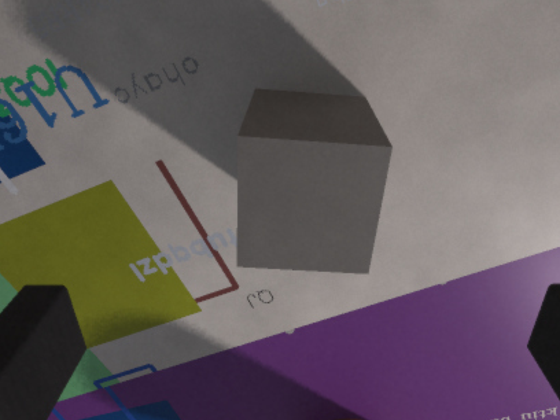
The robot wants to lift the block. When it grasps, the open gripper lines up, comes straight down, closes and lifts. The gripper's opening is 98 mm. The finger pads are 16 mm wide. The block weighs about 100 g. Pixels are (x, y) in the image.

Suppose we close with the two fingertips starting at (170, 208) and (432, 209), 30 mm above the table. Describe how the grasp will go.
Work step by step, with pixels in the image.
Way in: clear.
The fingers overlap it by 25 mm from their tips.
Width at the pads: 44 mm
Once gripped, the pads press on it head-on.
Weight: about 100 g
Center of mass: (307, 173), 13 mm horizontally from the middle of where it's gripped
The pads can hold that.
Answer: It's held firmly, and lifts cleanly.
